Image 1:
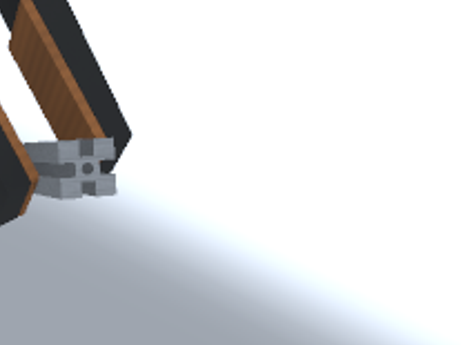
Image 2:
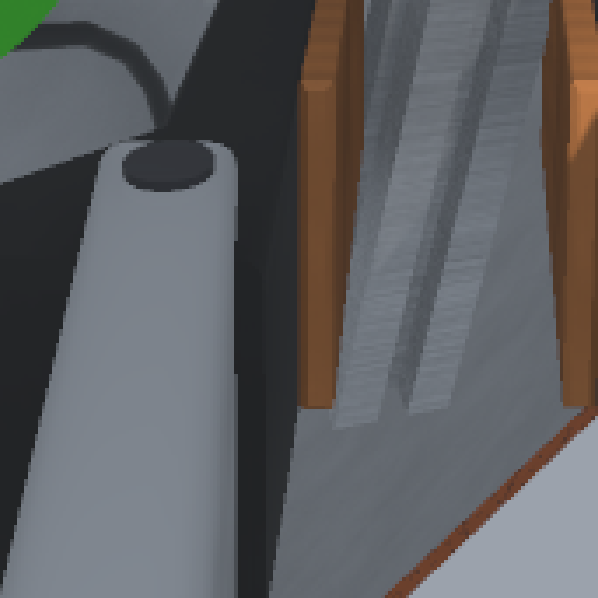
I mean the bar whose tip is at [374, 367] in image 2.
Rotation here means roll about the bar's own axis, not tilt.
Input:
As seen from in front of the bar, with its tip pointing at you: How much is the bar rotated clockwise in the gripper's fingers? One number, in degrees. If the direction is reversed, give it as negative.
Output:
19
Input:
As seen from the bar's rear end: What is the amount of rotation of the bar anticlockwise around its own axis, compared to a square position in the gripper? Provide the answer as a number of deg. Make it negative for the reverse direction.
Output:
19
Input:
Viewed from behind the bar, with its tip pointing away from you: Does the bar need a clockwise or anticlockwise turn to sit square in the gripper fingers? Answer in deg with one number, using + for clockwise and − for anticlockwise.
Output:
19
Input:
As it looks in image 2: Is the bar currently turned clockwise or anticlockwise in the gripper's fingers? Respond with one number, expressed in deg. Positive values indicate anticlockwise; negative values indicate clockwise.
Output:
19
